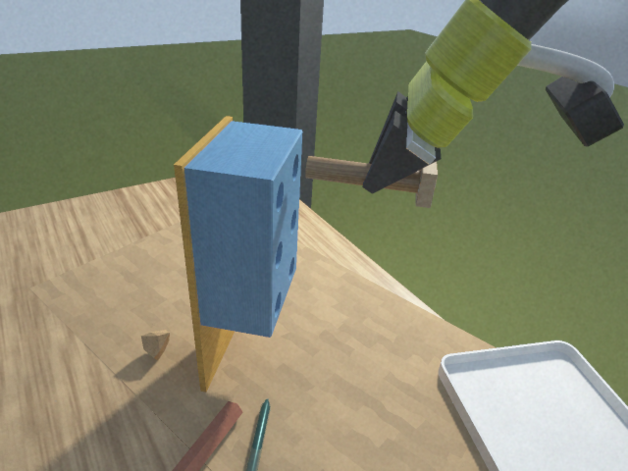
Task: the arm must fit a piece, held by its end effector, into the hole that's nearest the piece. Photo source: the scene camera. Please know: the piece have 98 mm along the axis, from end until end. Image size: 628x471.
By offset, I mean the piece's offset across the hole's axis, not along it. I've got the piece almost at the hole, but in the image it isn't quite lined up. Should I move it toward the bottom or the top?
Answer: bottom
